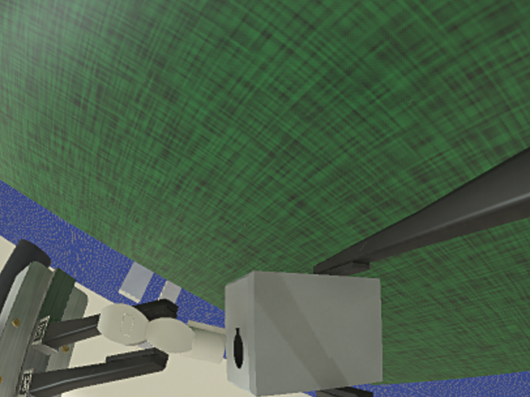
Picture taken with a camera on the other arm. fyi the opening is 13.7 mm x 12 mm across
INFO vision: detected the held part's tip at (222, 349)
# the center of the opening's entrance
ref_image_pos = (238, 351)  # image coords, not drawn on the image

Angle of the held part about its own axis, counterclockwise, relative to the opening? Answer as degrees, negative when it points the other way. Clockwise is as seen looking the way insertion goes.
5
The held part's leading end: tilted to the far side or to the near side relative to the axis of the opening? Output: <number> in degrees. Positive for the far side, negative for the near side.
-5
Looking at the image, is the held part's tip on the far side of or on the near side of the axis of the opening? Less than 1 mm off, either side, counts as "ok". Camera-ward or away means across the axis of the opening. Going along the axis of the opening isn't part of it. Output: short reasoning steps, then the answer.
Leading end at (222, 349), opening at (238, 351)
Gap along the axis ≈ 4.0 mm
Pushed straight in, it lands at (234, 348)
Its miss has a component of 4.0 px to the far side
Scale that way ≈ 0.8 px/mm
Offset = 4.0 / 0.8 = 5.0 mm
Final answer: far side
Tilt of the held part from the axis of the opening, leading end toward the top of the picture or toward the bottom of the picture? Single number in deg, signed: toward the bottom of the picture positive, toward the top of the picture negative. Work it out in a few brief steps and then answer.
Leading end at (222, 349)
30 mm back along its center line: (137, 329)
If it were straight, that would be at (135, 351)
The difference has a component of 22.1 px toward the top of the picture
At about 3.09 px/mm, that's 22.1 / 3.09 = 7.2 mm
Its rear end leans asin(7.2 / 30) = 14° that way, so its leading end points toward the bottom of the picture
Final answer: 14
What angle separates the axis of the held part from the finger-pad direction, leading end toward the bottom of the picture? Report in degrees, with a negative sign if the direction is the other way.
0
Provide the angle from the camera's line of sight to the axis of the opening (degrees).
74°
